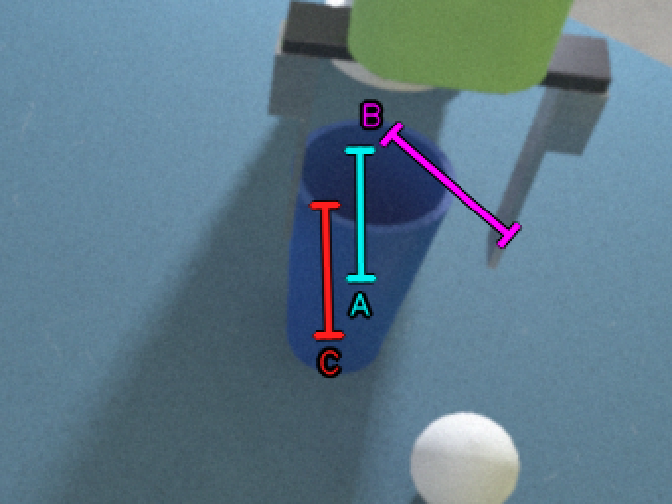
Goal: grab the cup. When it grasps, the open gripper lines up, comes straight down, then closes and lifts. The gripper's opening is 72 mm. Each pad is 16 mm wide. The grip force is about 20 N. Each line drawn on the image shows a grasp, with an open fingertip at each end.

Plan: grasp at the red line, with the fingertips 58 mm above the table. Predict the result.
A finger hits the cup on the way in.
